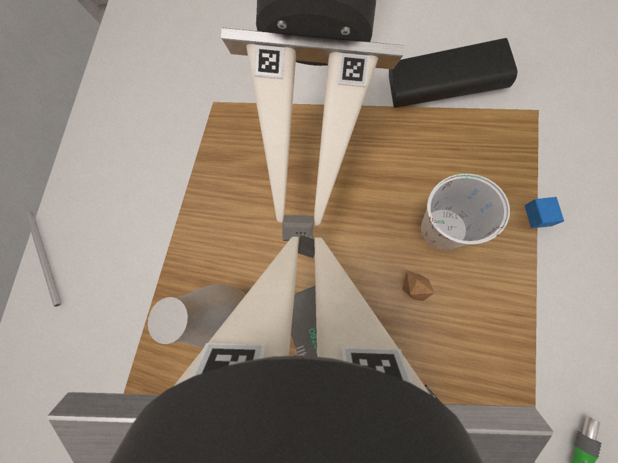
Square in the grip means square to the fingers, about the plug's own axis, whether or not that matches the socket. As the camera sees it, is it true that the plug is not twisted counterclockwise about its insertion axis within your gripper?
Yes

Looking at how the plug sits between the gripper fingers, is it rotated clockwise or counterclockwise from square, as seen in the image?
Clockwise

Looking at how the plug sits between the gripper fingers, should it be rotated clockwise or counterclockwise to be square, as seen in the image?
Counterclockwise

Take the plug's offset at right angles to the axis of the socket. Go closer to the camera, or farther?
Closer.

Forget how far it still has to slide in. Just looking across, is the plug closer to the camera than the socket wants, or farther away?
farther away

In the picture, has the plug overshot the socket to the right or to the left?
It has overshot to the right.

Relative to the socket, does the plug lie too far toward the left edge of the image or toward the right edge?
It lies too far toward the right edge.

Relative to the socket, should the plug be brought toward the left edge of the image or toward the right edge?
It should be brought toward the left edge.

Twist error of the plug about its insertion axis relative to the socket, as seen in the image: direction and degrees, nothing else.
clockwise 18°

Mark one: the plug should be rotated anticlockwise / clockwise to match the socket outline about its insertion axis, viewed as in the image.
anticlockwise

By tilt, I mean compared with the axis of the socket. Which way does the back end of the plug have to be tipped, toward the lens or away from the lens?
Away from the lens

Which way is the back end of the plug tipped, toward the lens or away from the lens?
Toward the lens
